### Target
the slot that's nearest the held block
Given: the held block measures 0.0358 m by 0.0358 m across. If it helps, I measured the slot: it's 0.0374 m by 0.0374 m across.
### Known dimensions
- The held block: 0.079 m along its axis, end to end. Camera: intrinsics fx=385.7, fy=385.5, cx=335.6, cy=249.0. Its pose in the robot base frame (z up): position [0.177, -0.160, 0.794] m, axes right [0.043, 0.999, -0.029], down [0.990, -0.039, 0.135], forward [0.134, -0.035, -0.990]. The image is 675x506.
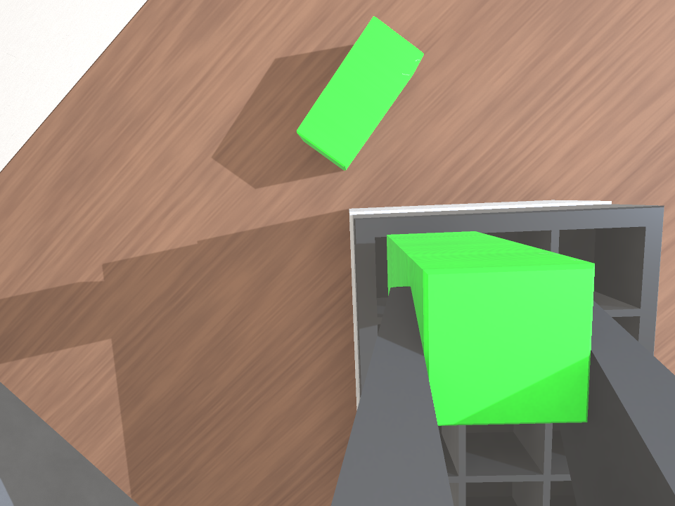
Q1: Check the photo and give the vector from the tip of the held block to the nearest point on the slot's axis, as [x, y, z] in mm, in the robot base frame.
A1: [3.3, -3.0, 0.0]

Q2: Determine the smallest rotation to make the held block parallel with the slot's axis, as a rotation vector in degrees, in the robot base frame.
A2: [0, 0, 0]

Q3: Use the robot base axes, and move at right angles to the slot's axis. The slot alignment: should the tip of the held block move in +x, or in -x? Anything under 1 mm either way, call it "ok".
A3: +x

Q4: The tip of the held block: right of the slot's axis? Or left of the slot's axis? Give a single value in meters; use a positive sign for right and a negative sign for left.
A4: 0.003

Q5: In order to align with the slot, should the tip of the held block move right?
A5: No

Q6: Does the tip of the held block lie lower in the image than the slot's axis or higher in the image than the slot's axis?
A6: Higher

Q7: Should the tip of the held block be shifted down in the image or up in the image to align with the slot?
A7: Down

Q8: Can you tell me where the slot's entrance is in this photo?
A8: [417, 276]

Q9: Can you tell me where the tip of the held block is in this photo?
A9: [430, 275]

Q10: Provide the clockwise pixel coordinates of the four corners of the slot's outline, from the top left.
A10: [374, 237], [458, 233], [458, 314], [377, 317]

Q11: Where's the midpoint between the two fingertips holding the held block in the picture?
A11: [473, 294]

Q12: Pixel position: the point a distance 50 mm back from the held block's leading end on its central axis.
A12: [467, 310]

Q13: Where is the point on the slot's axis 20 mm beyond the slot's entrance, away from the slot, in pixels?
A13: [426, 286]

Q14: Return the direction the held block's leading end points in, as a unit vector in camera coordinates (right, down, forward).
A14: [0.03, -0.14, 0.99]

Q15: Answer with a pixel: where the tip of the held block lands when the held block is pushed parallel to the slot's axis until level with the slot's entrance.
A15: [423, 269]

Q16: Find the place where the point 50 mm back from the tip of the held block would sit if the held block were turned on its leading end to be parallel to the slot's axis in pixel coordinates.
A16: [467, 310]

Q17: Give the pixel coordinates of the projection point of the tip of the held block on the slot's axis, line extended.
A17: [423, 283]
